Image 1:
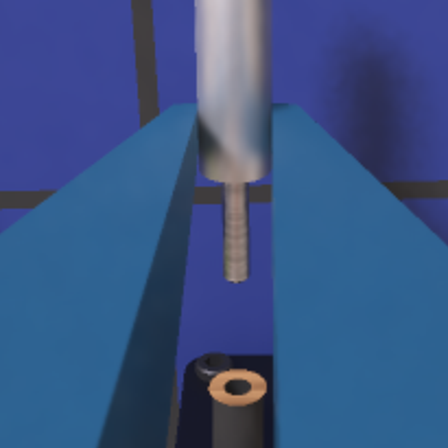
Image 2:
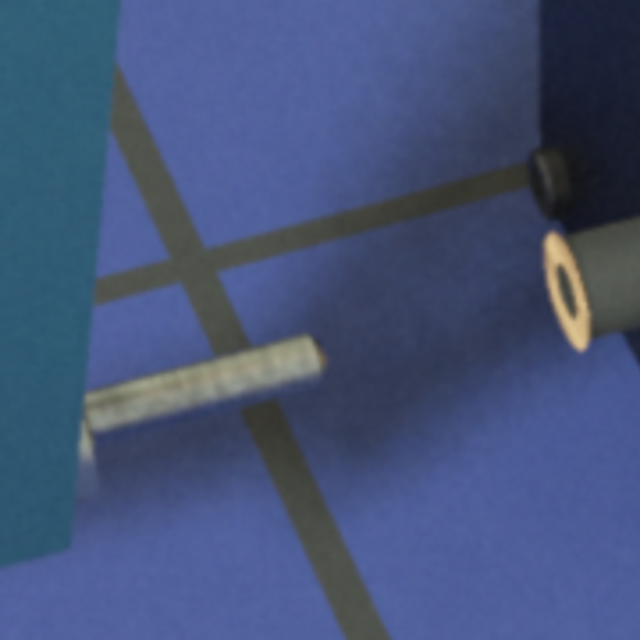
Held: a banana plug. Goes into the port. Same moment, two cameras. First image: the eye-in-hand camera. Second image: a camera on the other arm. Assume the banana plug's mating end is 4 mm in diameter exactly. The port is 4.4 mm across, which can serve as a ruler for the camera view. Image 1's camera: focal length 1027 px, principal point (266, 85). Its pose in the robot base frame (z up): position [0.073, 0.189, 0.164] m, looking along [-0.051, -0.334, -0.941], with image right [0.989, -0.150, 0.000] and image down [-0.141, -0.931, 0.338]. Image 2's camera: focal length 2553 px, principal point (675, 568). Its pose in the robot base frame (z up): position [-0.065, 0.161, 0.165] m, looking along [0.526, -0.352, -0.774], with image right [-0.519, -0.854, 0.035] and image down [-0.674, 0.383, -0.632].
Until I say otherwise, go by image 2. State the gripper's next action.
It's lined up and straight, so guide it straight in.
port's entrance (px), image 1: (237, 387)
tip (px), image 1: (236, 278)
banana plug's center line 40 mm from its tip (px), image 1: (233, 19)
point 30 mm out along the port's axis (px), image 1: (235, 213)
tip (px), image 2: (321, 356)
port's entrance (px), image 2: (567, 291)
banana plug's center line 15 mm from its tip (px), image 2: (120, 410)
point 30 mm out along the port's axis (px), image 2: (177, 395)
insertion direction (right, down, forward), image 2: [0.92, -0.28, 0.27]
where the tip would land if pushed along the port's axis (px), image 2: (567, 291)
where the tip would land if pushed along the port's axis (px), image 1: (237, 387)
